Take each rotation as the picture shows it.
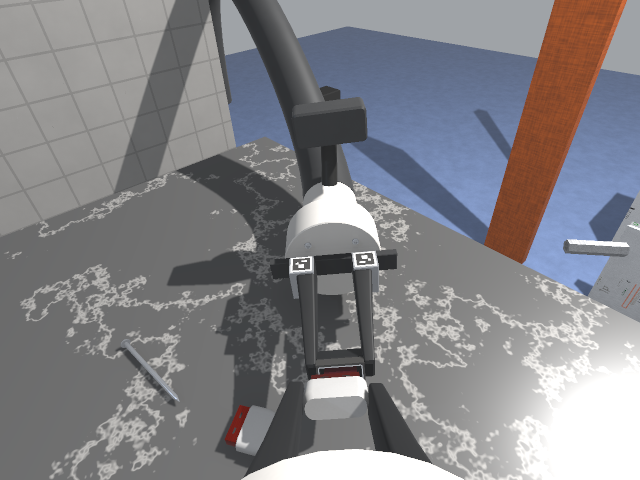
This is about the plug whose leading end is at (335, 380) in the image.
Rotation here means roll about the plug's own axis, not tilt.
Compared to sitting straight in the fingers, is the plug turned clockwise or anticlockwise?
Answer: anticlockwise
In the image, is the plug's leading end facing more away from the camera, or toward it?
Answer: away
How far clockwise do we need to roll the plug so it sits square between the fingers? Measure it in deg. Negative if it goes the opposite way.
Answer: 6
